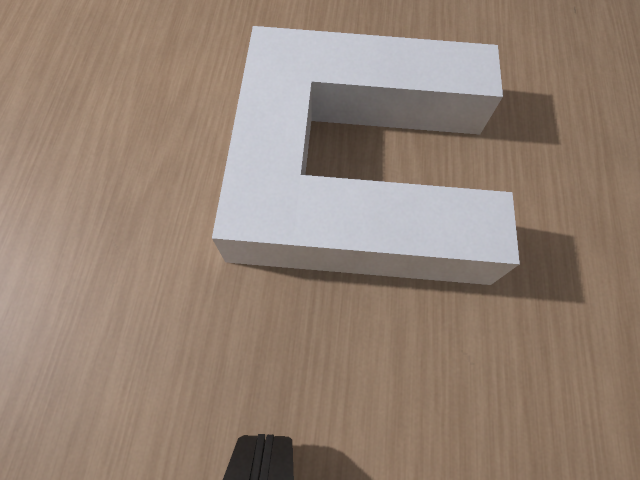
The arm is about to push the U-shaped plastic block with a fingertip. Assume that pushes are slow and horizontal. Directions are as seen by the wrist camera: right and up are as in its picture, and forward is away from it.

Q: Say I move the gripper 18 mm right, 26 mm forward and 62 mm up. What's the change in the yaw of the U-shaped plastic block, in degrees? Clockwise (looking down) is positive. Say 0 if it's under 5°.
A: 0

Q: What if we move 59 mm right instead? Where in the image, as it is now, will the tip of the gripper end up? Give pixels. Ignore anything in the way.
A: (521, 446)
